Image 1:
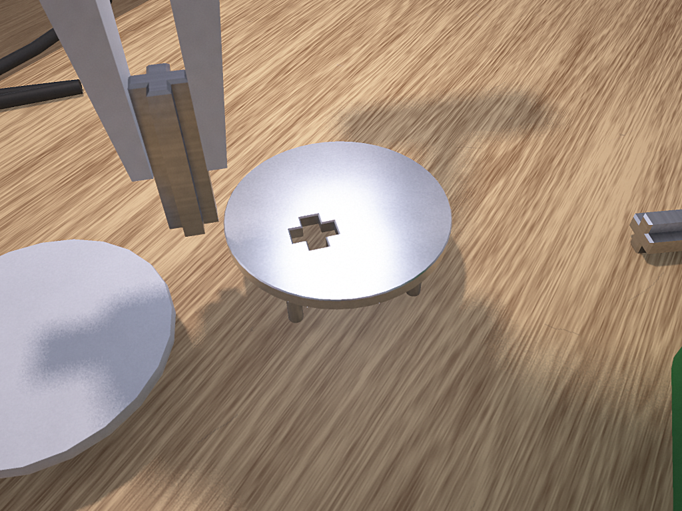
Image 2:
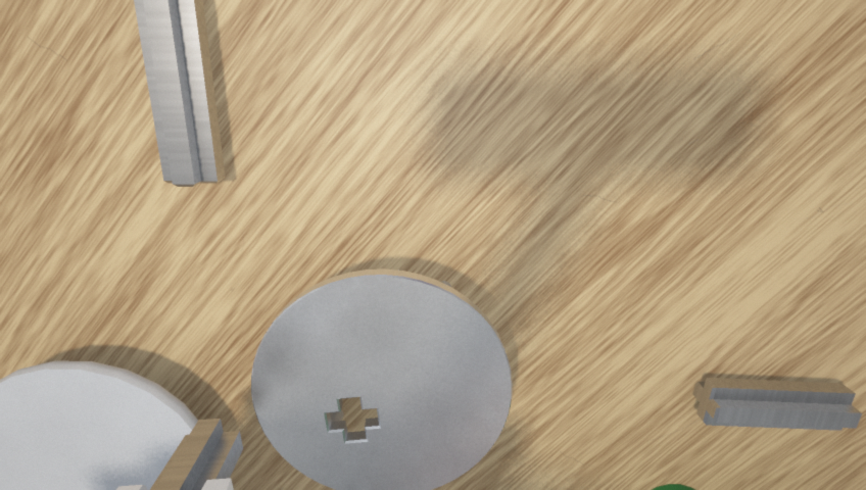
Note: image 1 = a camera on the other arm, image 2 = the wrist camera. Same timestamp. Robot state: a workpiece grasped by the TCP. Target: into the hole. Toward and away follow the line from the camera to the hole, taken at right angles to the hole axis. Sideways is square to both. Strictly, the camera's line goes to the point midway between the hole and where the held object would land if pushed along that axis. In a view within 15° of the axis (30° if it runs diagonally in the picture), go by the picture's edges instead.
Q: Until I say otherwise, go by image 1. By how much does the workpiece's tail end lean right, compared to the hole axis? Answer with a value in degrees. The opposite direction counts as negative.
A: 1

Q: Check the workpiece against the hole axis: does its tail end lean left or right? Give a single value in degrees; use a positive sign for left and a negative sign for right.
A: -1

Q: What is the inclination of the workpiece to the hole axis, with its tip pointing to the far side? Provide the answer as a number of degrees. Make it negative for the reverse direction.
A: -1

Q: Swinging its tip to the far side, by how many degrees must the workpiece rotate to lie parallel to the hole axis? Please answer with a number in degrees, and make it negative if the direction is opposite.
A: 1
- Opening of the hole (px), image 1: (314, 231)
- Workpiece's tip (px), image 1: (194, 221)
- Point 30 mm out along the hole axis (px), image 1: (308, 156)
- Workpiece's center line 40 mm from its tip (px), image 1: (165, 105)
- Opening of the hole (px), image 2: (352, 420)
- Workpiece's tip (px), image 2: (215, 439)
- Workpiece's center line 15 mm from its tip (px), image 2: (193, 480)
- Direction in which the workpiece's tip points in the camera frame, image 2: [-0.04, -0.30, 0.95]
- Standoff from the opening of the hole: 9.6 mm
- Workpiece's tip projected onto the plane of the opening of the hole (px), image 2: (228, 417)
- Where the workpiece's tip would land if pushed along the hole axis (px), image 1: (200, 242)
